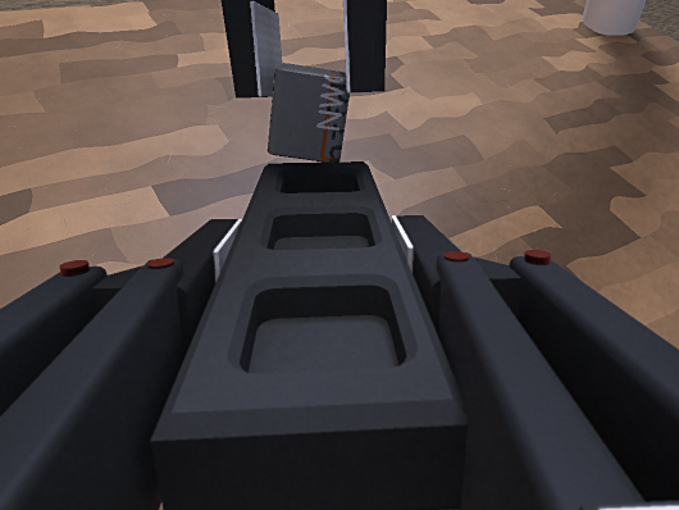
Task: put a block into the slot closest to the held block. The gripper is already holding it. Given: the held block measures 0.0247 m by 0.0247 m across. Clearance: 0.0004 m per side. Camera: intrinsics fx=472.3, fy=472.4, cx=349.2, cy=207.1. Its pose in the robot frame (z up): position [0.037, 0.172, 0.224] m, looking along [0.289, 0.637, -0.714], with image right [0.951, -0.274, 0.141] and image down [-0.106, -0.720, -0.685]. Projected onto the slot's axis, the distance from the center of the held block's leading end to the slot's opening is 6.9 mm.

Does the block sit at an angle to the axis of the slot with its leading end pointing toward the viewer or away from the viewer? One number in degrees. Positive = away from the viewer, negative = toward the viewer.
1
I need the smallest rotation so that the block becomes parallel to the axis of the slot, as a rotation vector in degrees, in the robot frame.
[-3, -7, 4]
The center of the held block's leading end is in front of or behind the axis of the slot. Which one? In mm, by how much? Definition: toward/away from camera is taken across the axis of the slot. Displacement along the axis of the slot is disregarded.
13 mm behind
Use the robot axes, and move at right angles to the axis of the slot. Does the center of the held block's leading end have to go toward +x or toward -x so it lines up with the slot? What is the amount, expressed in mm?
2 mm +x
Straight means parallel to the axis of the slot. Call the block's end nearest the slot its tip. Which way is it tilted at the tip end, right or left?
left
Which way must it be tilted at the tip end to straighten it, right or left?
right
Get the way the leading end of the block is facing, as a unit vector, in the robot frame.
[-0.14, -0.41, -0.90]
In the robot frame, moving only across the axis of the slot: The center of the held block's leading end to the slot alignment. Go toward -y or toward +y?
-y
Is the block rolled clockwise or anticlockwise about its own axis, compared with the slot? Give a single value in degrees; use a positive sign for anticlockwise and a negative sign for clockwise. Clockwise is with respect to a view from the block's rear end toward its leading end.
-2
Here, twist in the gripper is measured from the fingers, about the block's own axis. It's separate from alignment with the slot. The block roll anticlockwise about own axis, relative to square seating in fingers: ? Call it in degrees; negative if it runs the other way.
12
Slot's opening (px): (320, 179)
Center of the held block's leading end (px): (305, 150)
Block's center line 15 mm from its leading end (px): (310, 108)
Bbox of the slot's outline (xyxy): [278, 168, 361, 191]
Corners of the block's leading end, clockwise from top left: (276, 139), (338, 147), (338, 164), (267, 154)
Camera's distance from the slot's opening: 15.9 cm
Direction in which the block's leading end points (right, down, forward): [-0.15, 0.93, 0.34]
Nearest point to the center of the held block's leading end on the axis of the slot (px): (319, 159)
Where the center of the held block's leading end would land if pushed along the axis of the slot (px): (305, 169)
